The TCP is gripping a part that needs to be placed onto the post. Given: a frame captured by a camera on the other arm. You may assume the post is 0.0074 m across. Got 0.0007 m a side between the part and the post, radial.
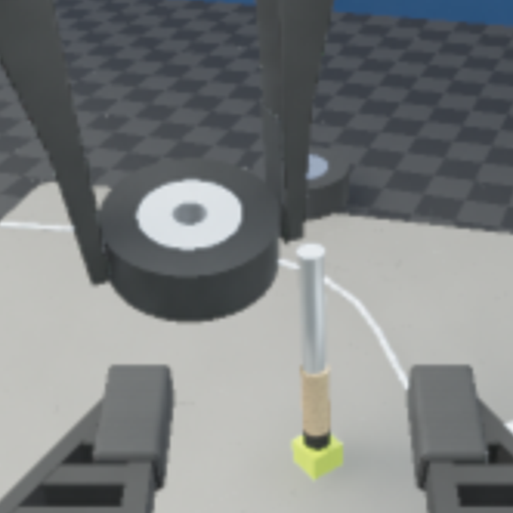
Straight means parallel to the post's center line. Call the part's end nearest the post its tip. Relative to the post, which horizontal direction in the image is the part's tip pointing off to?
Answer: Left
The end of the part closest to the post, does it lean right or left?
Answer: It leans left.
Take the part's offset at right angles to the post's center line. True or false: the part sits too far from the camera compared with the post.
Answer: False
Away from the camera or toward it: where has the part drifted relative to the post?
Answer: Toward it
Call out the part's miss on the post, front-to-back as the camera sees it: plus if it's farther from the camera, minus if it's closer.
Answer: -8 mm
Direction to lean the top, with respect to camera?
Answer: Away from the camera.
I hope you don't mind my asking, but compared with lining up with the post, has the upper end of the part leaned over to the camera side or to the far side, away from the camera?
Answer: Camera side
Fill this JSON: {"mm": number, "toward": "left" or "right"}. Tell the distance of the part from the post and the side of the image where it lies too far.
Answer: {"mm": 32, "toward": "left"}
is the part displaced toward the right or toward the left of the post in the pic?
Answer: toward the left
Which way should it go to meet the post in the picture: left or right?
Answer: Right
